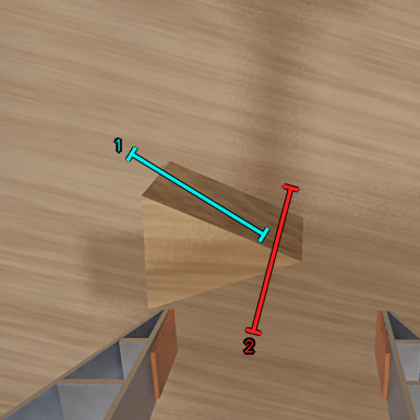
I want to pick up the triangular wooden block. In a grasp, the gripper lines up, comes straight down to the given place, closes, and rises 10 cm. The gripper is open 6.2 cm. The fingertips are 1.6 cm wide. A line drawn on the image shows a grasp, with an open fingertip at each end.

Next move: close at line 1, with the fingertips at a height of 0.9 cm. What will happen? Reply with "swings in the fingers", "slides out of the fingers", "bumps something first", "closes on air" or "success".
bumps something first
